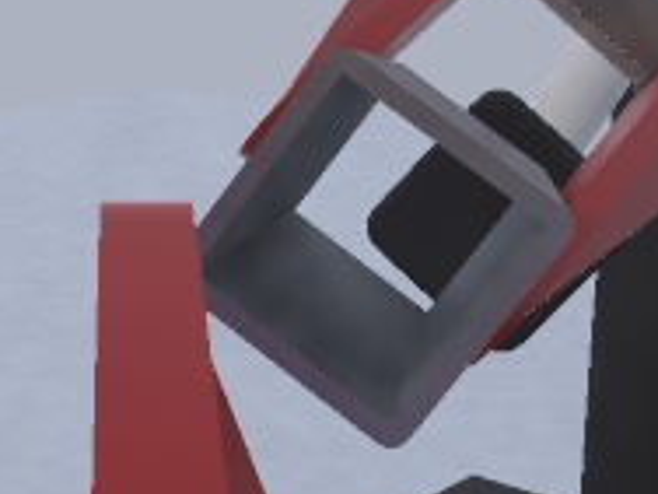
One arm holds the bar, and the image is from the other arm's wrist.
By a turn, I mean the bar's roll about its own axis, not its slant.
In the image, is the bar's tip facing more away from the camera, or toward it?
toward
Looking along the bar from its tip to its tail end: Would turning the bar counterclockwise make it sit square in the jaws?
no
